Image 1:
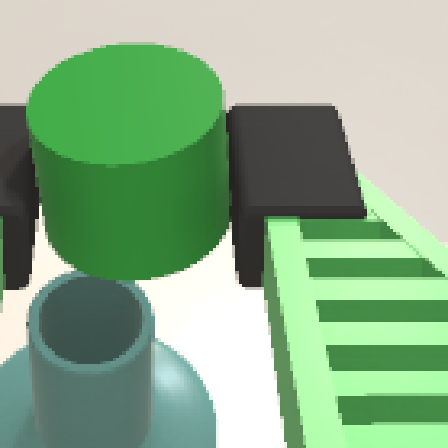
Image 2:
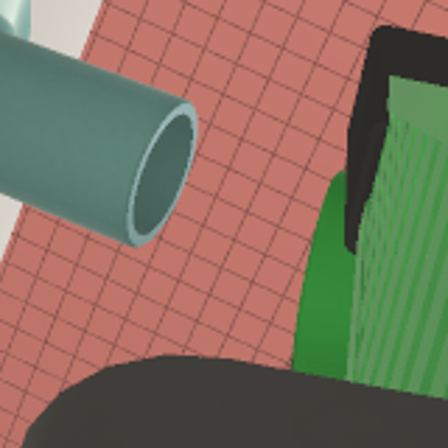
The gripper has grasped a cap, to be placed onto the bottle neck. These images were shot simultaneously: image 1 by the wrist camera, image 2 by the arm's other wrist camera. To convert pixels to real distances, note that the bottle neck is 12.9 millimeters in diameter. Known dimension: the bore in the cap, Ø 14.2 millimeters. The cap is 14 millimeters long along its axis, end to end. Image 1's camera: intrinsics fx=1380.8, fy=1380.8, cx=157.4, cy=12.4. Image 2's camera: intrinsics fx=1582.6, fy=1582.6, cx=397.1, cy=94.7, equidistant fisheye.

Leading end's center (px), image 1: (138, 216)
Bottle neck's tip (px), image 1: (90, 319)
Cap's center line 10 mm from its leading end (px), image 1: (128, 134)
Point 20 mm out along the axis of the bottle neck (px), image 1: (85, 191)
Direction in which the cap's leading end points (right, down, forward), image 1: [0.08, 0.83, 0.56]
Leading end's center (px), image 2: (317, 275)
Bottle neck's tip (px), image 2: (163, 175)
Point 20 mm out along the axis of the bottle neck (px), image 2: (390, 260)
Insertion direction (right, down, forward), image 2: [-0.92, -0.33, 0.20]
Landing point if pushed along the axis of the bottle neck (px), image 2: (163, 216)
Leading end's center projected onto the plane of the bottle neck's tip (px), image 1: (137, 303)

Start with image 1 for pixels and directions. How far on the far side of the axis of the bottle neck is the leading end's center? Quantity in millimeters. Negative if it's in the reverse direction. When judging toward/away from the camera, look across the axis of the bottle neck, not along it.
+1.7

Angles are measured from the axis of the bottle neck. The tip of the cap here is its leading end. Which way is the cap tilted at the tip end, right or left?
Right

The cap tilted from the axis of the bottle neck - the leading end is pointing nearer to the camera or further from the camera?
Nearer

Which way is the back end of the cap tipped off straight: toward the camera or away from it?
The back end is tipped away from the camera.

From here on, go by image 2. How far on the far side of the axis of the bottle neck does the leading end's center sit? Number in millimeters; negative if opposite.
+4.0
